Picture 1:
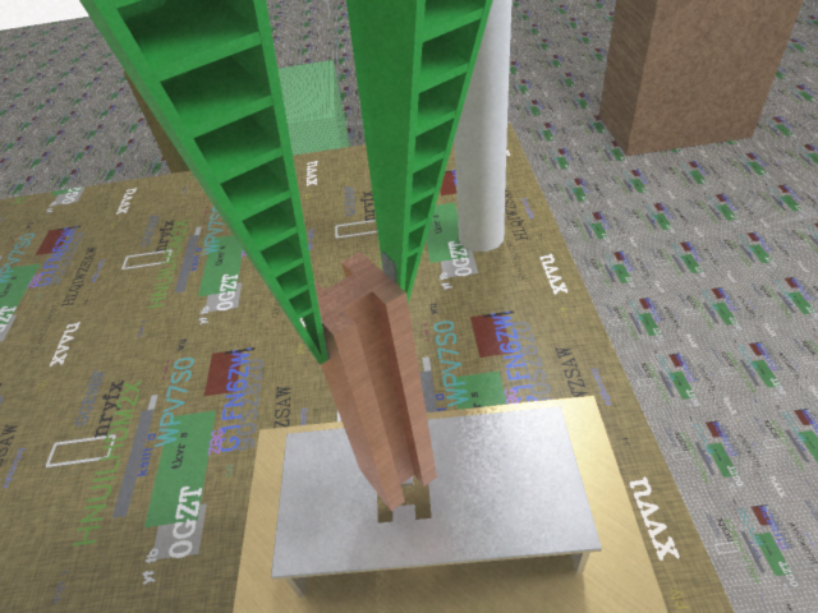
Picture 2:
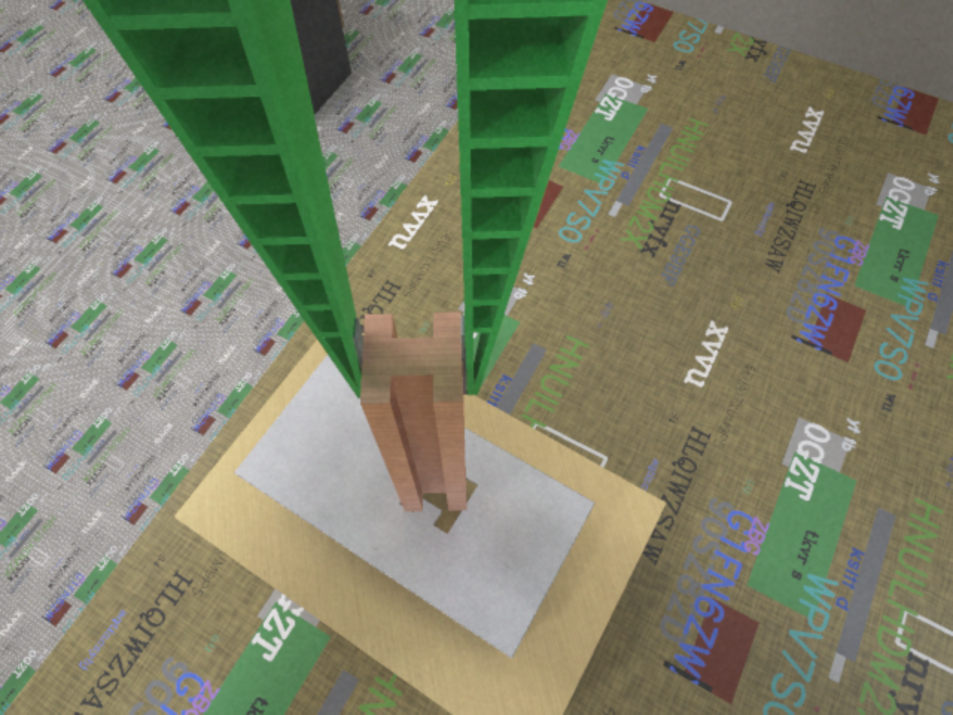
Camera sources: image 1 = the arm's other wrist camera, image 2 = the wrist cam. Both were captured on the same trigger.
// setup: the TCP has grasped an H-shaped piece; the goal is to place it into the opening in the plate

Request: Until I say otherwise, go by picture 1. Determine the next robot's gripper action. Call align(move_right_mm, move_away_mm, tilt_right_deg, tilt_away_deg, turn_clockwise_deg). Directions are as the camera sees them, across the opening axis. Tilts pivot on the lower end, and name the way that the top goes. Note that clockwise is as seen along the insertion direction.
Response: align(-0.1, 0.0, 1, 0, 33)
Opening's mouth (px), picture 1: (402, 494)
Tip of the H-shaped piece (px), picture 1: (397, 473)
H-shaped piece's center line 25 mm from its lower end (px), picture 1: (389, 442)
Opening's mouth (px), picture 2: (438, 494)
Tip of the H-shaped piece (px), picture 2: (435, 480)
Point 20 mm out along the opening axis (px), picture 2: (435, 480)
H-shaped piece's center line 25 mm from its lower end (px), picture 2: (431, 461)
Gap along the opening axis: 19.8 mm
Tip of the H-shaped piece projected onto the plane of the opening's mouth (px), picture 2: (438, 494)
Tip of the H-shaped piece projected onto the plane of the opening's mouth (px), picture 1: (403, 494)
